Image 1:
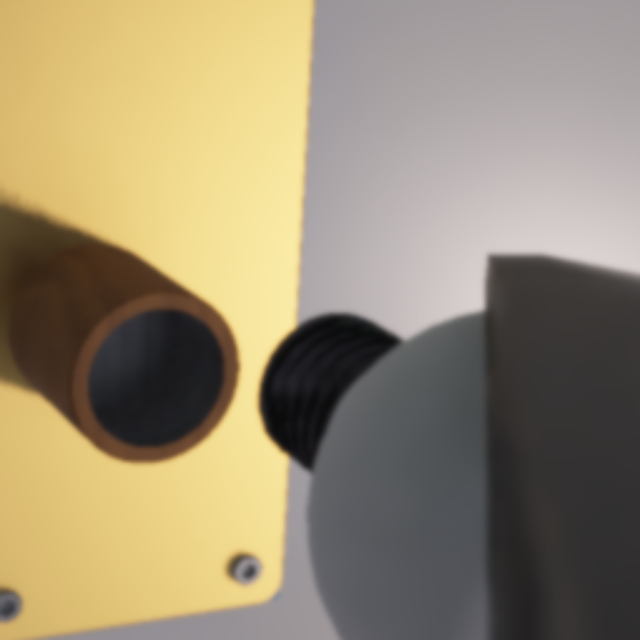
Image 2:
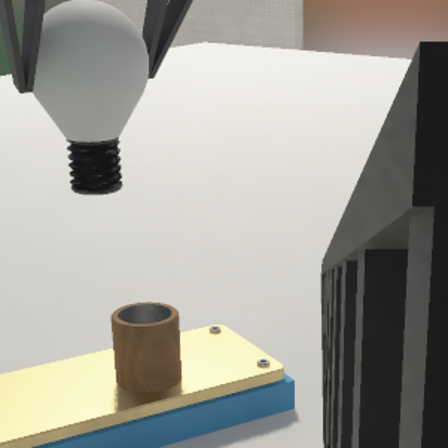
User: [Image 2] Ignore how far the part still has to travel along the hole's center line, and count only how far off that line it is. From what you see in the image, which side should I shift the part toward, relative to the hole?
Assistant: The right

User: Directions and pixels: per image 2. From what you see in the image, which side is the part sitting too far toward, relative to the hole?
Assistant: The left

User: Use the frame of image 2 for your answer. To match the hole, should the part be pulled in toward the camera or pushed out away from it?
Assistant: Pushed out

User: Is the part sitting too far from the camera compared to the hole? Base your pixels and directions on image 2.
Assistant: No

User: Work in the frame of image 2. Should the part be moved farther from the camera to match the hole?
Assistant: Yes
